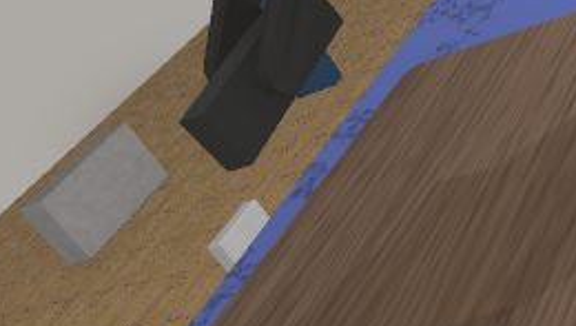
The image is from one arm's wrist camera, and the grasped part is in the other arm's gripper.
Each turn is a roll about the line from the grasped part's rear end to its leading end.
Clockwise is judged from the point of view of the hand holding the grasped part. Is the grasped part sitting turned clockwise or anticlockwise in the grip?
Clockwise
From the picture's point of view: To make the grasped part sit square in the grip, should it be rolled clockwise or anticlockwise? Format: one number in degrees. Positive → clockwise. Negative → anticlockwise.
16
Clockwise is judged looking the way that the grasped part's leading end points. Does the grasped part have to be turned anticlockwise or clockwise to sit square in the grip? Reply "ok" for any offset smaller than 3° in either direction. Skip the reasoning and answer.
Anticlockwise
